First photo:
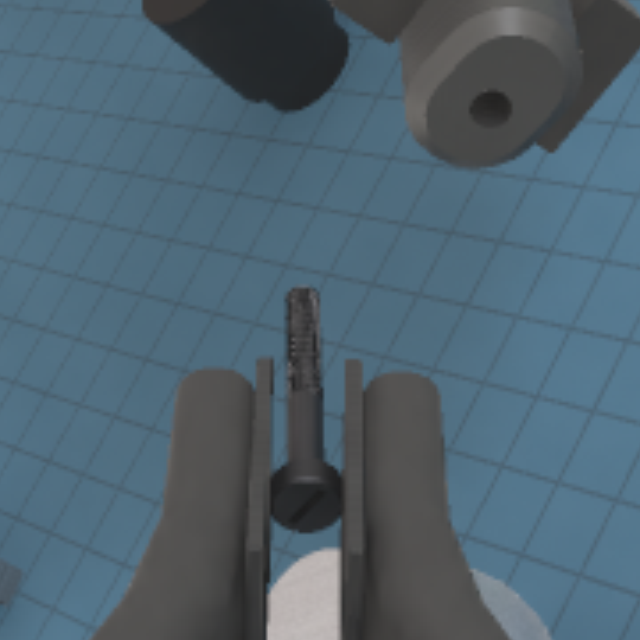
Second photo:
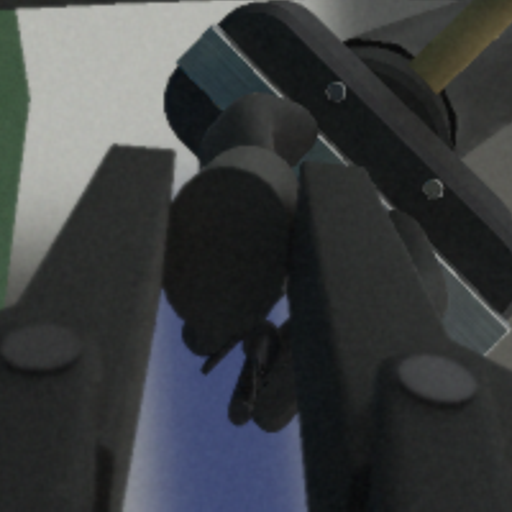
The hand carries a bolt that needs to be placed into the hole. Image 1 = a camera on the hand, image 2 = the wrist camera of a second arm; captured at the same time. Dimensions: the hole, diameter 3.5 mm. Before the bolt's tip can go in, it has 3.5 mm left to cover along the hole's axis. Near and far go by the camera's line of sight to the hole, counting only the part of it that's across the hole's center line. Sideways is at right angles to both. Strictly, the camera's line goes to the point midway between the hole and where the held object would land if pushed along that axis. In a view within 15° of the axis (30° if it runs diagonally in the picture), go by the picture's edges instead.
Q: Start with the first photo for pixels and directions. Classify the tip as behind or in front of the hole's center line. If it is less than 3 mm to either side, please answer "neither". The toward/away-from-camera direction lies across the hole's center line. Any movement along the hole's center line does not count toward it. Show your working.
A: The first photo: tip at (302, 298), hole at (491, 109)
The second photo: tip at (239, 413), hole at (244, 220)
Let g be the gap along the axis, d the offset away from the first photo's camera, and s the offset to the right in the first photo
s ≈ -16.9 mm
In the first photo it looks 13.5 mm out along the axis: 0.51 g + 0.86 d + 0.08 s = 13.5
In the second photo it looks -18.2 mm out along the axis: 0.23 g - 0.93 d + 0.28 s = -18.2
Solving: g = 3.3 mm, d = 15.3 mm
=> behind
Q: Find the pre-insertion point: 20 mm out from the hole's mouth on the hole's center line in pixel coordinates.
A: (510, 243)
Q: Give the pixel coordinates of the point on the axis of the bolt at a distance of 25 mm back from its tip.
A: (306, 487)
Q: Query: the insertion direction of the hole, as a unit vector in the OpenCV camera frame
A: [-0.05, -0.58, 0.81]
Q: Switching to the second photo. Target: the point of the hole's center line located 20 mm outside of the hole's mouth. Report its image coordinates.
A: (262, 192)
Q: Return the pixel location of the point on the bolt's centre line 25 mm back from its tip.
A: (260, 343)
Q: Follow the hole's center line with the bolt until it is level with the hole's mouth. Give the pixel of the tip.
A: (234, 425)
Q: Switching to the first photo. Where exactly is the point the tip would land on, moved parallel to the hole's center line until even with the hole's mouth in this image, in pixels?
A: (302, 275)
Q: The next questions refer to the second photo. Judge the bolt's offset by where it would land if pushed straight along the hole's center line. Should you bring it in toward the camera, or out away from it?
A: In toward the camera
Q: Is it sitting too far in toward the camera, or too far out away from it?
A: Too far out away from it
